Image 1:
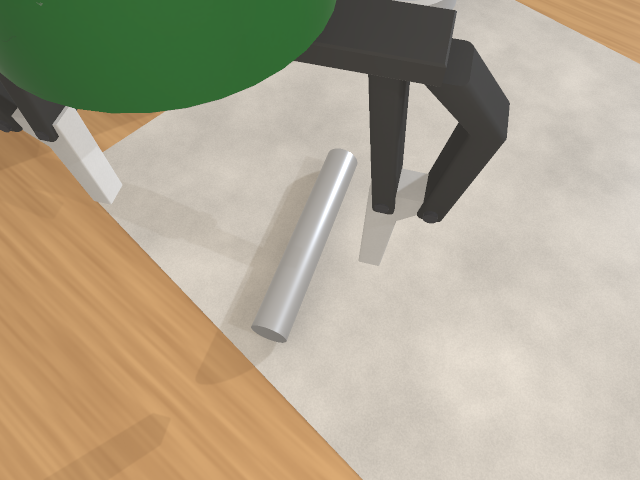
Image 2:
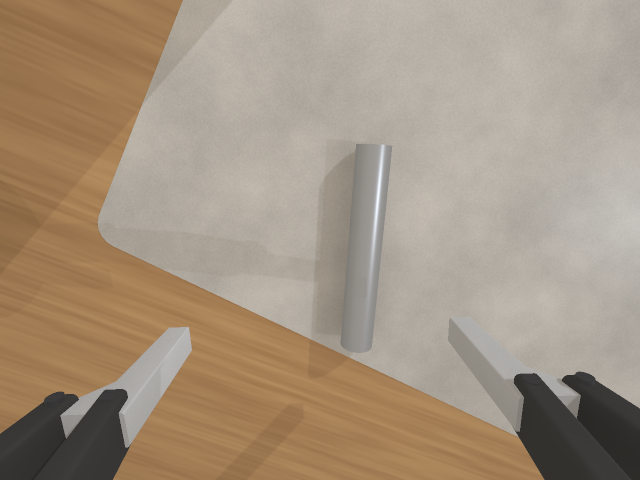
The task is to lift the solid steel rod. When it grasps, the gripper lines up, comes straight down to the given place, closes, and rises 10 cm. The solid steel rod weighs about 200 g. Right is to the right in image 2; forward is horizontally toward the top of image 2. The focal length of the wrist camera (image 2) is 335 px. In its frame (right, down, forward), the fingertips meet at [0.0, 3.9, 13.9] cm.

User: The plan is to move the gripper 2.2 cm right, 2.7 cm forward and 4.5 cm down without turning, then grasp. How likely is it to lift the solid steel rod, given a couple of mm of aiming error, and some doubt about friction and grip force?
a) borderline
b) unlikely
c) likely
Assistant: c
